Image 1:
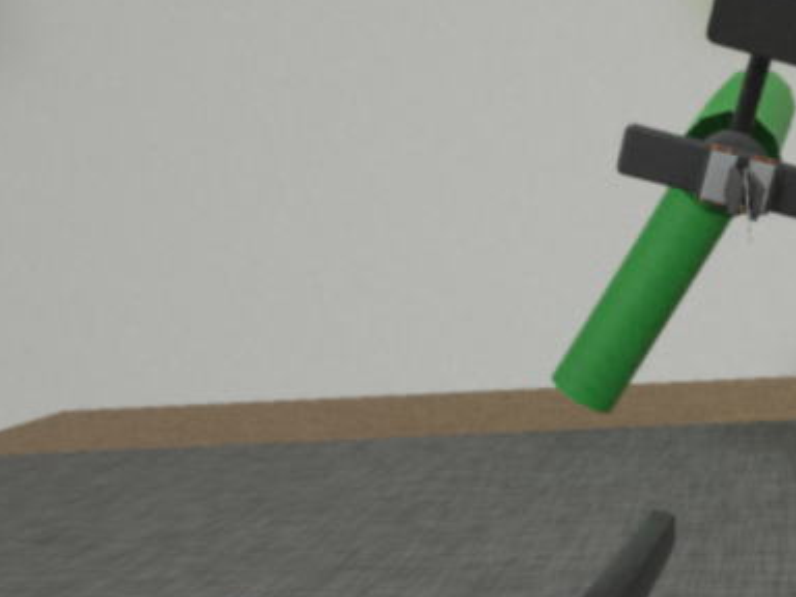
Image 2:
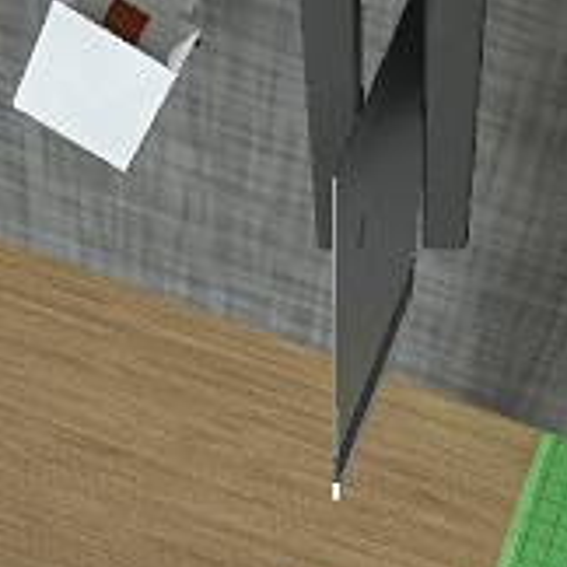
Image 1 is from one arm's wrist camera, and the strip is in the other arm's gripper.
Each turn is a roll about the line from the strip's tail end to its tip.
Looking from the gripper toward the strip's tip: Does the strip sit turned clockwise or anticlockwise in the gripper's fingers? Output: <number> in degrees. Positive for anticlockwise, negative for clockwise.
-18.8

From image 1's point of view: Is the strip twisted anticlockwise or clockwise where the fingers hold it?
Anticlockwise

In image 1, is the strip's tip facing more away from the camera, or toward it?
Toward

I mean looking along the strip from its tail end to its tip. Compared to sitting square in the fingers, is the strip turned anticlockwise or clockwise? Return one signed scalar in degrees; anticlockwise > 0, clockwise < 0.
-18.8

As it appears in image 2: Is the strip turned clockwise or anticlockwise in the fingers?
Clockwise
